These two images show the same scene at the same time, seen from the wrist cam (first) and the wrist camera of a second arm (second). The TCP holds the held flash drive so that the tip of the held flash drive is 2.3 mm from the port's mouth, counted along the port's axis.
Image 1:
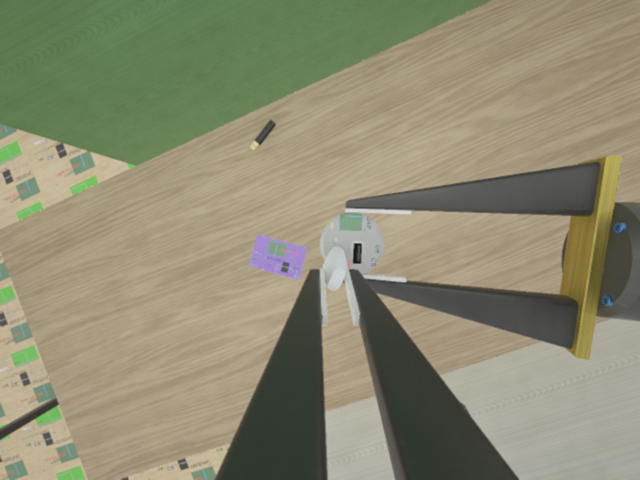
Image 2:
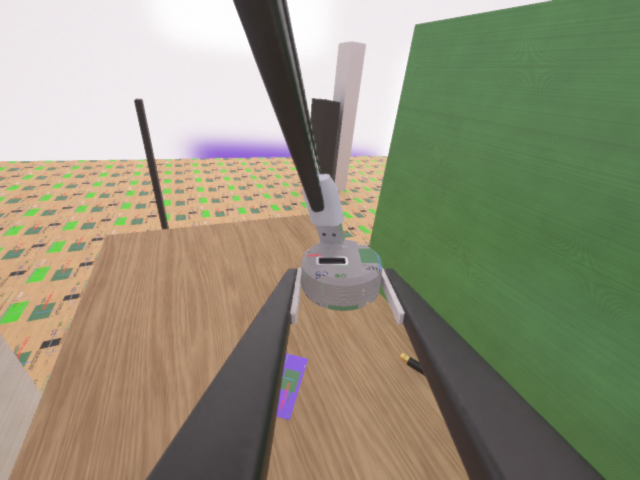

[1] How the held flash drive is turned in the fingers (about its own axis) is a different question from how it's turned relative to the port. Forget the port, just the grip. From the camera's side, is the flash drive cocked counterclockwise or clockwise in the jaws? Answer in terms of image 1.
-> clockwise
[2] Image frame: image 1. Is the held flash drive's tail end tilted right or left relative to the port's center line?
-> right
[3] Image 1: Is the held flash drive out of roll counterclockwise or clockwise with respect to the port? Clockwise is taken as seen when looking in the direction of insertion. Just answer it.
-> clockwise
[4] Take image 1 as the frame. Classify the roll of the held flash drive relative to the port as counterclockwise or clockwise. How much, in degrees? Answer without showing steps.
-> clockwise, 22°
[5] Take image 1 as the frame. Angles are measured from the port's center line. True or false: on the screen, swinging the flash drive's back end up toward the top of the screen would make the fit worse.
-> False
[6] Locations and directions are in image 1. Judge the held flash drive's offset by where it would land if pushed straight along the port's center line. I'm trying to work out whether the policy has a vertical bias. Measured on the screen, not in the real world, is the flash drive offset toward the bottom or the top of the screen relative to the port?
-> Top
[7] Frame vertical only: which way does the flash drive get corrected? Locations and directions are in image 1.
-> Toward the bottom
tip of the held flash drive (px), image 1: (332, 251)
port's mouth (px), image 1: (357, 253)
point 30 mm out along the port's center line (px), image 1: (358, 263)
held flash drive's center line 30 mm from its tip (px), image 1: (335, 274)
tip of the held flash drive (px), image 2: (332, 240)
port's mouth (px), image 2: (332, 260)
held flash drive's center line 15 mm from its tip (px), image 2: (326, 216)
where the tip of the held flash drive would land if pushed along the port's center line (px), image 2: (332, 244)
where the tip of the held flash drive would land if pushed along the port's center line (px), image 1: (332, 250)
